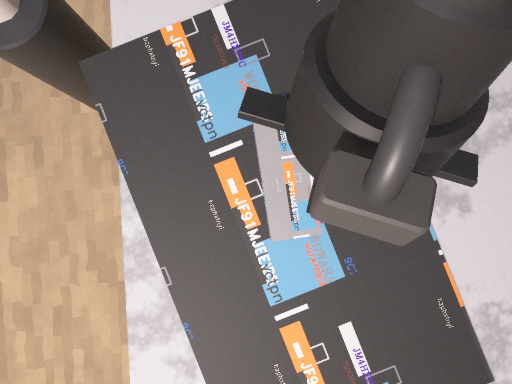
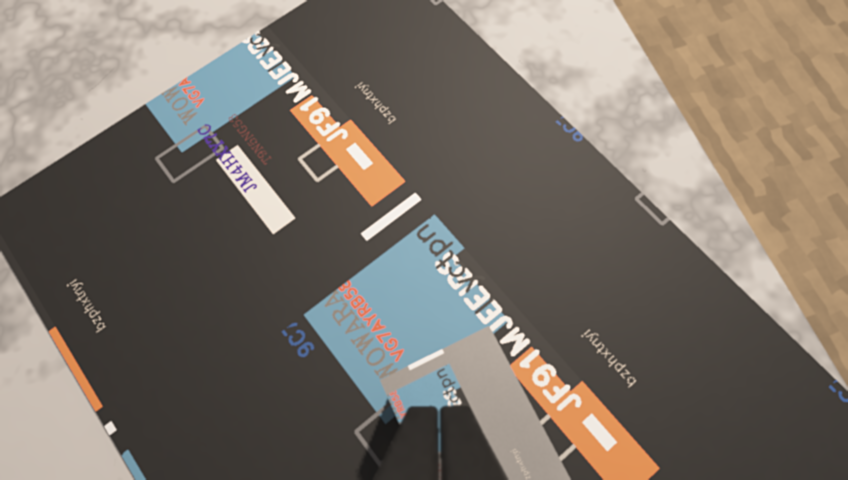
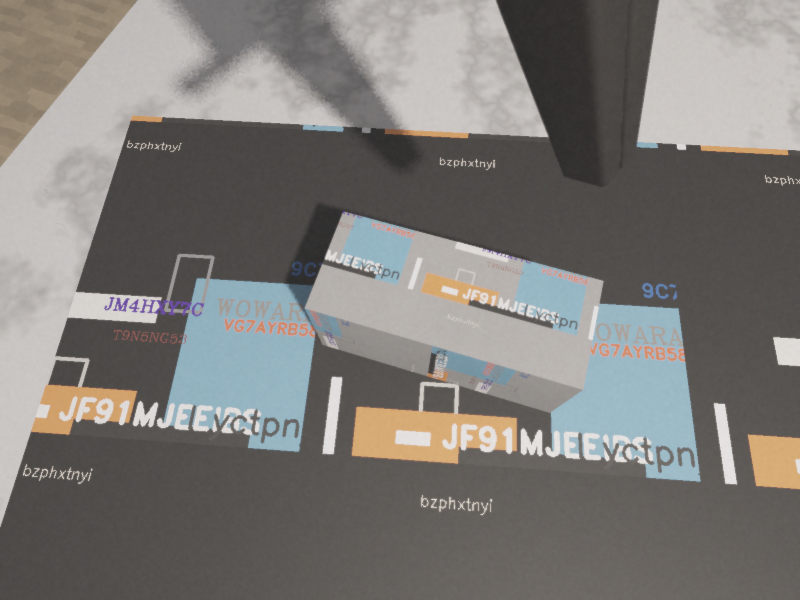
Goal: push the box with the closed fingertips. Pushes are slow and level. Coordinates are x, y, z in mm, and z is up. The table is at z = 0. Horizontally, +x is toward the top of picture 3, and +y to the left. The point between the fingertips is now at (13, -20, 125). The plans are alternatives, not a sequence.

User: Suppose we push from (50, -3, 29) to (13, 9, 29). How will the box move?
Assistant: It slides along with almost no turn.

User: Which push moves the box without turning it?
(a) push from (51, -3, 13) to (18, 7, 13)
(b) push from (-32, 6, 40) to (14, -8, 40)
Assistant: (a)

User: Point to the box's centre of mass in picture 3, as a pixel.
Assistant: (450, 315)

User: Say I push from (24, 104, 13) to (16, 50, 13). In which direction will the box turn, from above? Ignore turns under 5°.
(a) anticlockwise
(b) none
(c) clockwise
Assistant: b
